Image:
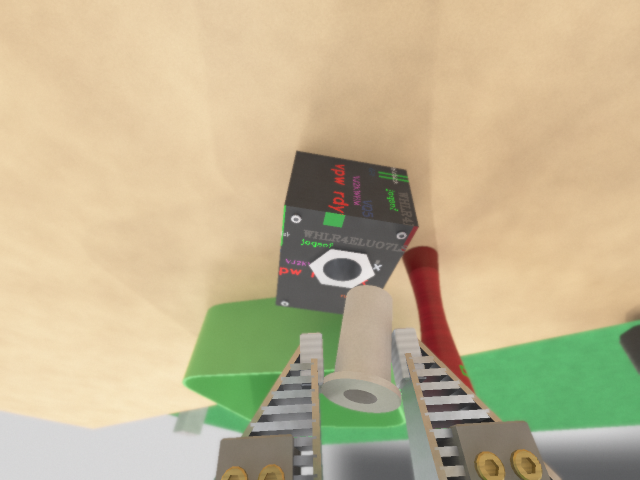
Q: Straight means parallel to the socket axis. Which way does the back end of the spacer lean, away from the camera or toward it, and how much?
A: Toward the camera, 5 degrees.
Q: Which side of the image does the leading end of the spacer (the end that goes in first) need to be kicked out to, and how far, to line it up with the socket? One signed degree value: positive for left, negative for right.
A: 7°
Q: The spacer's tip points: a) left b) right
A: b
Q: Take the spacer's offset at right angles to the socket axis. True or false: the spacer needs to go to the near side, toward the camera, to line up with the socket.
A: False
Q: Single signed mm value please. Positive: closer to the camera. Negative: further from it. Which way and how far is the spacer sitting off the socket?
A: 21
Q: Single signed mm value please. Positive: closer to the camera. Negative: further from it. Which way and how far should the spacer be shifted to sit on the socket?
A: -21
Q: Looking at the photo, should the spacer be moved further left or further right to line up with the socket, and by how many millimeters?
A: Further left, 11 mm
